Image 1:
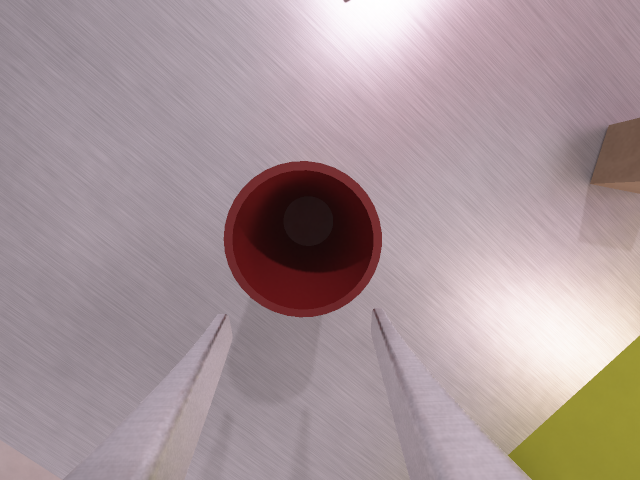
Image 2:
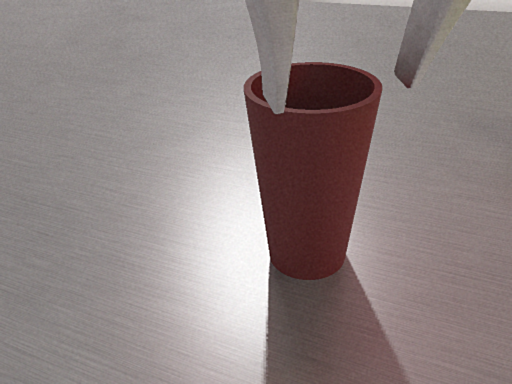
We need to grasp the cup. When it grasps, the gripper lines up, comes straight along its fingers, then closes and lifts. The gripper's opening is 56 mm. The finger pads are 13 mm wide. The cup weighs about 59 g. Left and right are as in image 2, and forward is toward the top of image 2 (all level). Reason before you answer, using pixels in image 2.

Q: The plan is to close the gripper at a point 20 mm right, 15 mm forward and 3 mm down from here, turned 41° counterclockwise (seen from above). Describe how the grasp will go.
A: Open fingertips: (360, 109) and (398, 65)
Their height above the table: 110 mm
Way in: clear.
Between the pads: nothing. They close 5 mm short of it.
Answer: The fingers miss it, and close on air.
